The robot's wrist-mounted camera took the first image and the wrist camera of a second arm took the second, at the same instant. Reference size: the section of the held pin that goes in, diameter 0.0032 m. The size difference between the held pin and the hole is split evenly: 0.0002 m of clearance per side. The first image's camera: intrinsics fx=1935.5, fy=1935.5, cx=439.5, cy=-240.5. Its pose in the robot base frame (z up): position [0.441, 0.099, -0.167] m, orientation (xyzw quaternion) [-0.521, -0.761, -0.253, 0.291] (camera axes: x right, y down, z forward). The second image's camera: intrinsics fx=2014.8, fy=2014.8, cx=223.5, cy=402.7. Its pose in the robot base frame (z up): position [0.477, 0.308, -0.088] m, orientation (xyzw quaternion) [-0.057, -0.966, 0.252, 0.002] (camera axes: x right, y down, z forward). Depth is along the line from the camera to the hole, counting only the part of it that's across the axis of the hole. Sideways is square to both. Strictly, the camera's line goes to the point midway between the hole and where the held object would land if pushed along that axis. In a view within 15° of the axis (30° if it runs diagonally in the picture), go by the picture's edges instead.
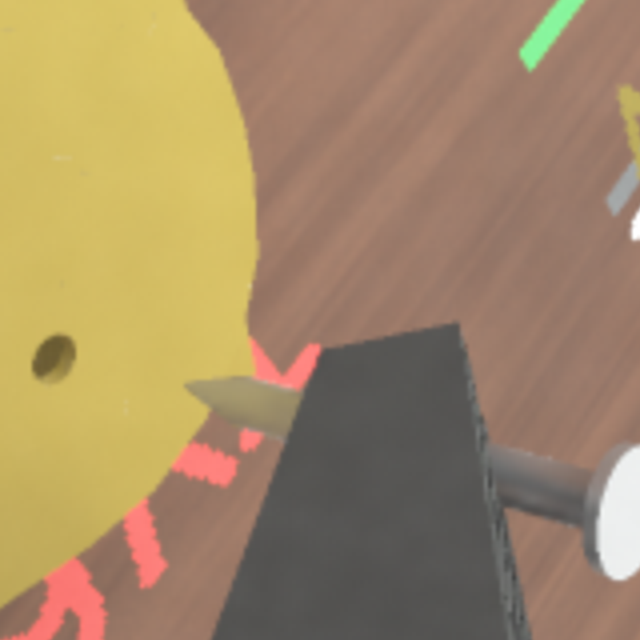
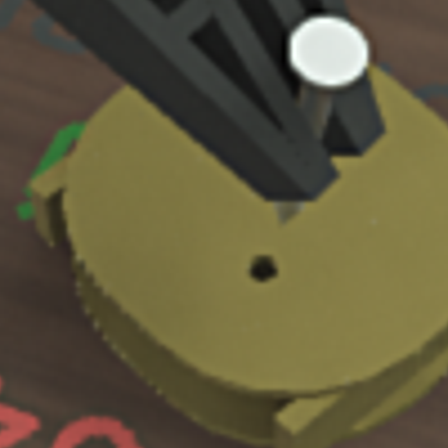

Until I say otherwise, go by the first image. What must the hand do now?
Tilt the held pin's rear end 8° toward the bottom of the picture and 5° to the near side, pivoting on its tip. Shift the held pin 2.4 mm toward the bottom of the picture and 1.5 mm to the near side. Then slide it straight in.
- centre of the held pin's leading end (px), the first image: [186, 385]
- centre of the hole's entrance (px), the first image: [54, 359]
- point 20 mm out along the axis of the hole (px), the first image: [240, 458]
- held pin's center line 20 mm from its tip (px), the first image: [434, 456]
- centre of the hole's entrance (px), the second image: [262, 268]
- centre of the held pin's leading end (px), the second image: [282, 223]
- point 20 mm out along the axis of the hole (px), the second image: [261, 161]
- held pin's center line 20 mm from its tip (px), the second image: [308, 126]
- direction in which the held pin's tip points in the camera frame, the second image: [-0.10, 0.39, 0.92]
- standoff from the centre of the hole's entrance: 11.3 mm
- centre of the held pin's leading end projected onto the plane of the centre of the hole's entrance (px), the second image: [282, 281]
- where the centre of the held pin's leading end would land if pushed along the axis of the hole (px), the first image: [86, 334]
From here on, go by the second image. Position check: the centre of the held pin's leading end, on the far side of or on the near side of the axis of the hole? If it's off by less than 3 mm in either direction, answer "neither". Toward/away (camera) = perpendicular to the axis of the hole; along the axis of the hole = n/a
neither
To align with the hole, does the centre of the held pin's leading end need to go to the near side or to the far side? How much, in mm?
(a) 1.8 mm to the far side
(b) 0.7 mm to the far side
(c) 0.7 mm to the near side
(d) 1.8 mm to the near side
a
